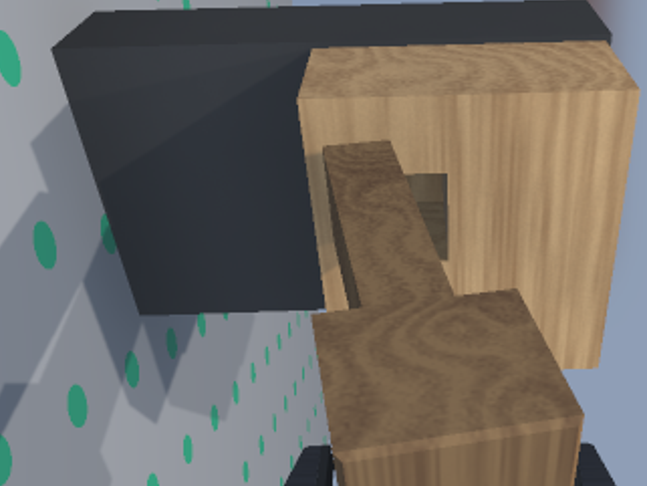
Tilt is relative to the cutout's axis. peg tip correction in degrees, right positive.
10
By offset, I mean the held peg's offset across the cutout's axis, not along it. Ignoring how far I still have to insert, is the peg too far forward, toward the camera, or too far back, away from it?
It's too far forward.
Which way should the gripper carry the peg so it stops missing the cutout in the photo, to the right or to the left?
It should carry it to the right.
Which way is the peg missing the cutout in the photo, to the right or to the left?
It's missing it to the left.
